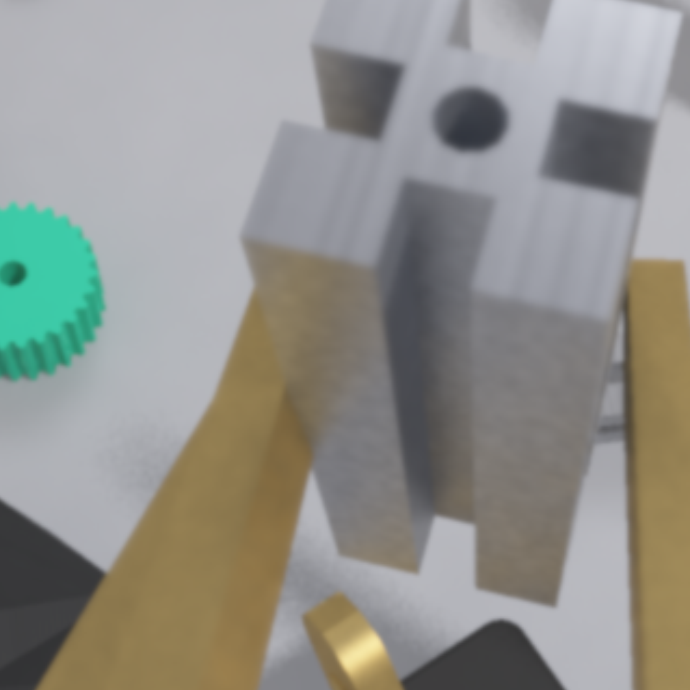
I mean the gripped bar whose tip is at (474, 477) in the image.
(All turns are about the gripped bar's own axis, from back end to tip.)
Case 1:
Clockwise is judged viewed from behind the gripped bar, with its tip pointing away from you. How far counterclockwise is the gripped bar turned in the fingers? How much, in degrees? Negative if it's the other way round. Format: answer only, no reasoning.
-12

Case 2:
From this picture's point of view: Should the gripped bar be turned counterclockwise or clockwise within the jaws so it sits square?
Counterclockwise

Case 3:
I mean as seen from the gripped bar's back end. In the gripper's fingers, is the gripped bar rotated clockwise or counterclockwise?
Clockwise

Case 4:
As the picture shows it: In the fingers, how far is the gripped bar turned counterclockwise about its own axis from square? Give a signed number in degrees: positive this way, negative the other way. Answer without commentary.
-12
